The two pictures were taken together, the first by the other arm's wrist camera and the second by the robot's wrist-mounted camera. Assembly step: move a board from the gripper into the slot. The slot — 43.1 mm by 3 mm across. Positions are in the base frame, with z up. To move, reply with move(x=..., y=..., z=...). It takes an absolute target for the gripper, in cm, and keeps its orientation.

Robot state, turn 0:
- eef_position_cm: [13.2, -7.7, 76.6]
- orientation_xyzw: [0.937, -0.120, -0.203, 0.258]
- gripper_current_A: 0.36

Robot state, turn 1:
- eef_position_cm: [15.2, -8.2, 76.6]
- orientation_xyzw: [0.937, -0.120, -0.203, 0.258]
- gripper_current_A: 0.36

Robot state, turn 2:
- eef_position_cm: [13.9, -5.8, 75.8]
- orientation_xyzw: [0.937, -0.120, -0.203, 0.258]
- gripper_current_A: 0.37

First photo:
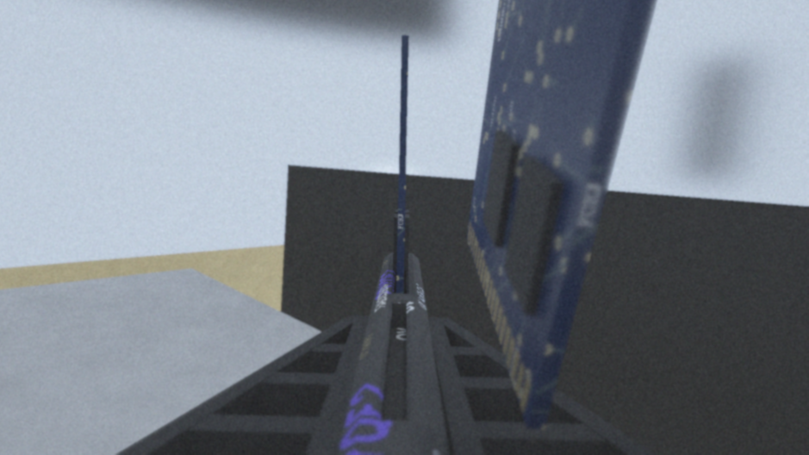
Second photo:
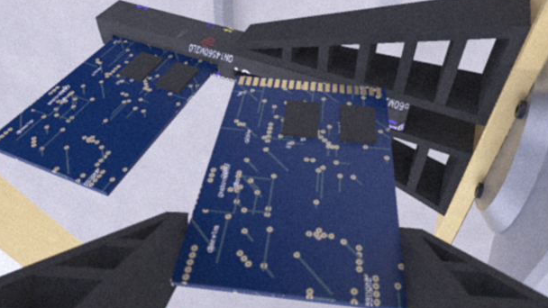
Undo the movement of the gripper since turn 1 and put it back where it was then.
move(x=15.2, y=-8.2, z=76.6)

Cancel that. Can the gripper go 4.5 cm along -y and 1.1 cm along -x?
move(x=12.8, y=-10.3, z=75.8)
